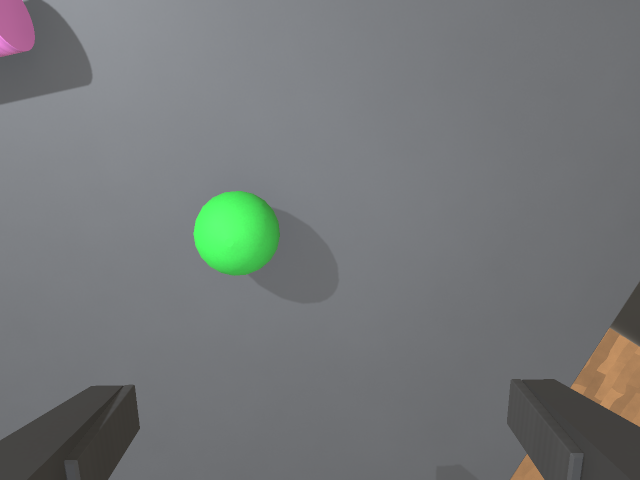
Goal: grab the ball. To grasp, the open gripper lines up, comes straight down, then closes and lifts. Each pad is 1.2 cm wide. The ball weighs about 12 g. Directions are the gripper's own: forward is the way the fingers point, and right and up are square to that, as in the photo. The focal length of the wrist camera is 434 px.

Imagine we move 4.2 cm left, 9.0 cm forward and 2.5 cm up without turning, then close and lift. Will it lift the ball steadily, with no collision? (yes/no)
yes

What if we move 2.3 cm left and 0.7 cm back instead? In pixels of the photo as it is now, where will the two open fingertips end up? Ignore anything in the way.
[21, 425] and [415, 419]

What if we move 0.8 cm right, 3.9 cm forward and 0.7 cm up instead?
[211, 314] and [483, 310]

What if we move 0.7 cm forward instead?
[149, 389] and [495, 384]

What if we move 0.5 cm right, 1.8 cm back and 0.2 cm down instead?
[130, 468] and [573, 462]

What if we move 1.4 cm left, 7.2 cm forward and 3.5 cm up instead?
[168, 211] and [397, 207]
